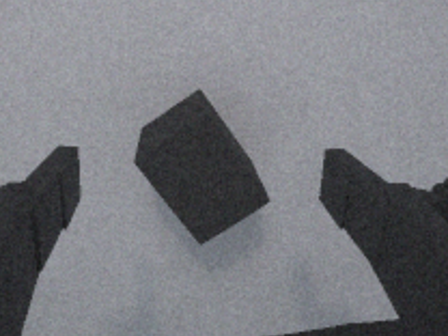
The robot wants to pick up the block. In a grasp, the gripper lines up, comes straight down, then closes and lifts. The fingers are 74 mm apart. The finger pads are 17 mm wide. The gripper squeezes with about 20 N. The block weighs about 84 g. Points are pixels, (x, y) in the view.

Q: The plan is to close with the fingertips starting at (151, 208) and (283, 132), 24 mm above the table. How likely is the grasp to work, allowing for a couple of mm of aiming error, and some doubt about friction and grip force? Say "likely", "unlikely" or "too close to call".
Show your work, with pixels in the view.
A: Way in: clear.
The fingers overlap it by 27 mm from their tips.
Width at the pads: 37 mm
Once gripped, the pads press on it head-on.
Weight: about 84 g
Center of mass: (200, 162), 9 mm horizontally from the middle of where it's gripped
The pads can hold that.
Answer: likely
